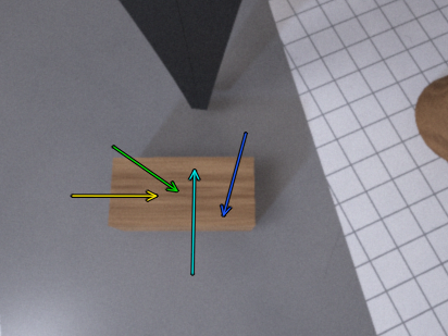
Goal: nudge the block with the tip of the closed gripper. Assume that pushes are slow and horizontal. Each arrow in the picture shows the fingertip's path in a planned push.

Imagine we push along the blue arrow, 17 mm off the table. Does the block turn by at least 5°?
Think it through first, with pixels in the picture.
The push goes from [245, 133] to [223, 215].
In the picture, it goes mostly down.
The center of mass is at [185, 196].
The push's line passes right of the center of mass.
Pushing down, right of the center of mass, turns it clockwise.
Answer: Yes.
